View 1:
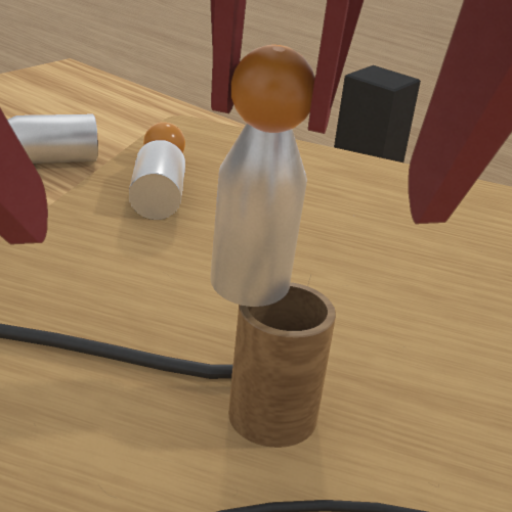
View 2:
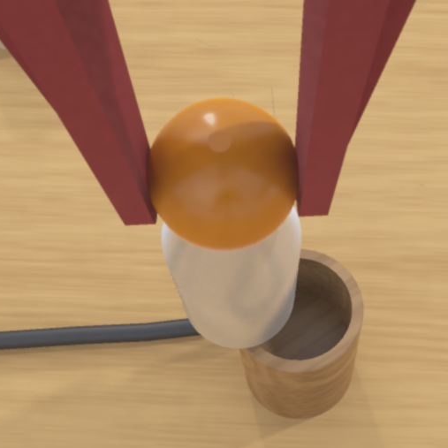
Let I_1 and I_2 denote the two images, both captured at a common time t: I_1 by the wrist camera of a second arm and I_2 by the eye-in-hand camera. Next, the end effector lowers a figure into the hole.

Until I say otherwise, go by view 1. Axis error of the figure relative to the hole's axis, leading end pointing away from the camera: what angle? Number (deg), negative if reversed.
7
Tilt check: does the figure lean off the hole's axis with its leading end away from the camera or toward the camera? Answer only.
Away
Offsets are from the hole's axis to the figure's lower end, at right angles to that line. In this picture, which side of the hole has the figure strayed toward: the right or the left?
It has strayed toward the left.
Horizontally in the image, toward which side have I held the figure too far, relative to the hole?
The left.
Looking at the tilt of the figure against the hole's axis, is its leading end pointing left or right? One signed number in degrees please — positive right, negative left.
-1
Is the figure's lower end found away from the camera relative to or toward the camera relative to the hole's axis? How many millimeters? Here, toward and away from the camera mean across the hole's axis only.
Away, 4.2 mm
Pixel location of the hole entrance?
x=287, y=307
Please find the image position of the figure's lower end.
x=250, y=281
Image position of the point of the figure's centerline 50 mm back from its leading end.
x=265, y=155
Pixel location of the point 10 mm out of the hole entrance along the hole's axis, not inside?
x=291, y=283
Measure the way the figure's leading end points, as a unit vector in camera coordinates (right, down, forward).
[-0.12, 0.77, 0.62]
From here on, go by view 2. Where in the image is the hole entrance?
x=297, y=307
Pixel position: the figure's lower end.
x=238, y=294
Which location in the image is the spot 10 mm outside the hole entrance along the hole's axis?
x=297, y=292
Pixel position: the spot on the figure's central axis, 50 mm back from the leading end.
x=229, y=222
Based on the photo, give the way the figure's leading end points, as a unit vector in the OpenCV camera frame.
[-0.02, 0.30, 0.95]
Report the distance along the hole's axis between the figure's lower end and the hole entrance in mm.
6.1 mm
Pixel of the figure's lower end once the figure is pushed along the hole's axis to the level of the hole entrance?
x=240, y=303
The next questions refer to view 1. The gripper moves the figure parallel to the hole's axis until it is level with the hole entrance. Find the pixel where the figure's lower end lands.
x=248, y=295
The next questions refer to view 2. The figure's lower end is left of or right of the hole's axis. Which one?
Left
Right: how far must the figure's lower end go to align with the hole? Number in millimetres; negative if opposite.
14.2
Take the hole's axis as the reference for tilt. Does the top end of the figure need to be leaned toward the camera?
No
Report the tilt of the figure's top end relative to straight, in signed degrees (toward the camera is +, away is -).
+7°
